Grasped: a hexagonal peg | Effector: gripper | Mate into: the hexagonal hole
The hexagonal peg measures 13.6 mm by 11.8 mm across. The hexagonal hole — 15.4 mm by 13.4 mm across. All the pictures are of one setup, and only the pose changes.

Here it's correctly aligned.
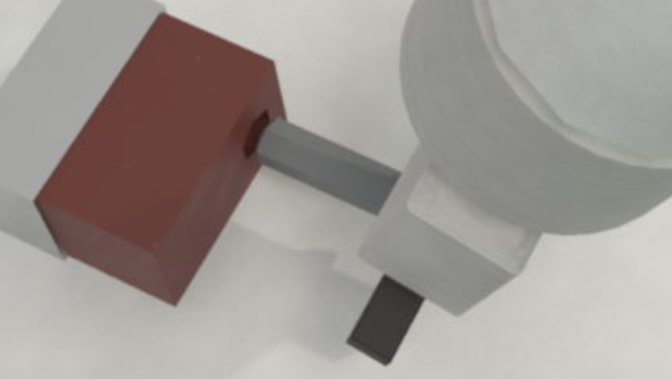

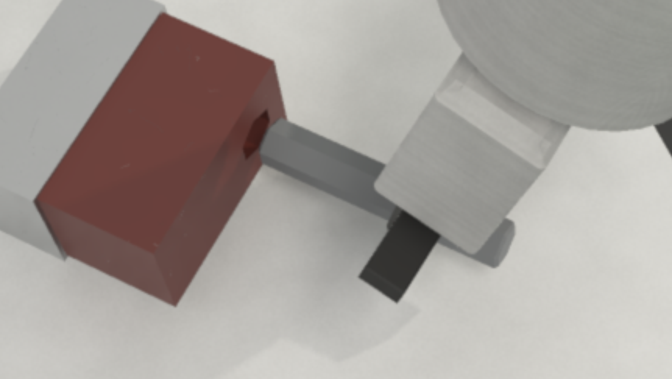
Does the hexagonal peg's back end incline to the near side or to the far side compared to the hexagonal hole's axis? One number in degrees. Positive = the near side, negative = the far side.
0

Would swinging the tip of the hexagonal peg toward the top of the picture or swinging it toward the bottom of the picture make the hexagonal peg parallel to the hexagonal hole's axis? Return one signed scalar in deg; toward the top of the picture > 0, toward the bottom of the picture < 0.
0

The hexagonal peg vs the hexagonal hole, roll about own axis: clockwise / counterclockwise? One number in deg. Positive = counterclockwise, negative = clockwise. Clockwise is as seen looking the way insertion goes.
0

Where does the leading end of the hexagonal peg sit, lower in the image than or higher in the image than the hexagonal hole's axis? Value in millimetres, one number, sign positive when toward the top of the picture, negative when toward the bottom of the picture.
0

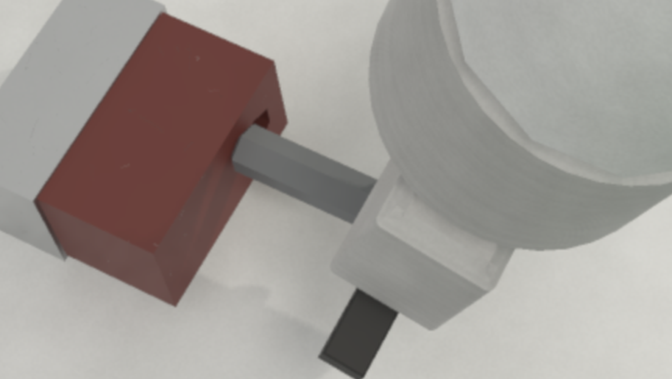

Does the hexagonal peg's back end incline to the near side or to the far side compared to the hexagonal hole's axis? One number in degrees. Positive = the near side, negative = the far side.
0

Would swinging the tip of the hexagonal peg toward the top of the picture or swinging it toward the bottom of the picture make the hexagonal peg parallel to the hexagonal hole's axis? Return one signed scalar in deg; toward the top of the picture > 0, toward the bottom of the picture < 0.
0

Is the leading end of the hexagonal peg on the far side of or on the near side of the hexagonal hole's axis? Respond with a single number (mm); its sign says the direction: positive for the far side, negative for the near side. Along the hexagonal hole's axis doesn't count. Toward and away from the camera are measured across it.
-8

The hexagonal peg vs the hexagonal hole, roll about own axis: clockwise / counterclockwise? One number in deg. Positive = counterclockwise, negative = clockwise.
0

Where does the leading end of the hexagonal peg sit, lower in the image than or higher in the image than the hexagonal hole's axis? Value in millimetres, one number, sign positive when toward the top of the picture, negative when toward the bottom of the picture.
-4

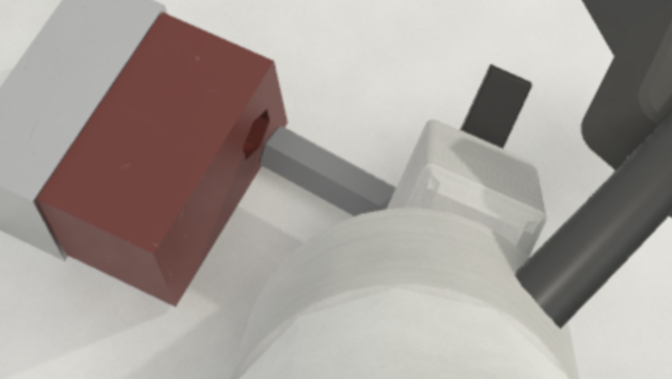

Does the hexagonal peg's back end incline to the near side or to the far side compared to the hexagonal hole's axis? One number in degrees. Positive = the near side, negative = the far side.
1

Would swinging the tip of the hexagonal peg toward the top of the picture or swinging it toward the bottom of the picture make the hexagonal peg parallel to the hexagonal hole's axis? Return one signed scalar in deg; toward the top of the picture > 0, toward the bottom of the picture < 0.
-4

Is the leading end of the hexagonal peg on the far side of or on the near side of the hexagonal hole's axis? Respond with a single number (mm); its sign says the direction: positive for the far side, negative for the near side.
2

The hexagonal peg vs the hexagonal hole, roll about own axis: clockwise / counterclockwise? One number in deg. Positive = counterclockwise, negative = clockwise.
24

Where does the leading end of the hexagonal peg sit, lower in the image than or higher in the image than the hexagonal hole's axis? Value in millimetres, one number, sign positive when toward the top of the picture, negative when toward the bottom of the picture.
-1

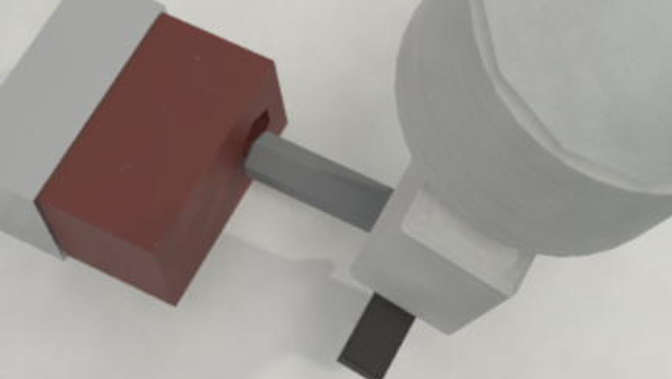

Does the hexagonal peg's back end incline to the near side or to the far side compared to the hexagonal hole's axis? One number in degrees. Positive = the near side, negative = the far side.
-1

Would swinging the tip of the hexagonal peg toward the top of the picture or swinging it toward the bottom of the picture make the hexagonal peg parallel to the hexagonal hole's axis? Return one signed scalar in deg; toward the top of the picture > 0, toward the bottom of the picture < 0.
0

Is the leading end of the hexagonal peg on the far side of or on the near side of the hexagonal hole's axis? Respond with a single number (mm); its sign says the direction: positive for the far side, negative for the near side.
-1

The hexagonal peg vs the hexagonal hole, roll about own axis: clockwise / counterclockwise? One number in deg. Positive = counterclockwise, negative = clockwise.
0

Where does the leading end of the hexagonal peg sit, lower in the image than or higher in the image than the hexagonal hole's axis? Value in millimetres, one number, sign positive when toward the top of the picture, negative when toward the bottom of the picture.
-5

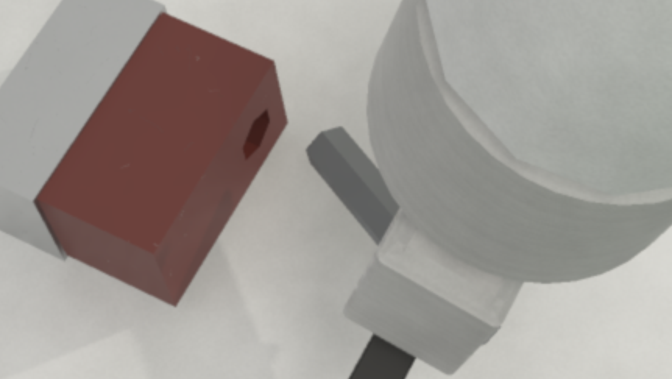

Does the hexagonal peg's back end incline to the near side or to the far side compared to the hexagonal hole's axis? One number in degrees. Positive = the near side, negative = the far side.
16

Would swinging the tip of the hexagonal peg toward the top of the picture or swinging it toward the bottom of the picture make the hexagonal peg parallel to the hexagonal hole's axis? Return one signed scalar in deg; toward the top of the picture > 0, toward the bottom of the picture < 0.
-22

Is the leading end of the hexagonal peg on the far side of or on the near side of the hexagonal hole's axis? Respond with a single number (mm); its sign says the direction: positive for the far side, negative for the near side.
-3

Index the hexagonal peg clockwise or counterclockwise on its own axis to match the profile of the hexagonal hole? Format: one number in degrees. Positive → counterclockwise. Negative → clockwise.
1

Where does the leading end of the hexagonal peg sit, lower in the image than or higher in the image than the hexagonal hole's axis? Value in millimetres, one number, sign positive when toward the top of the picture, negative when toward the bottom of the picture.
5
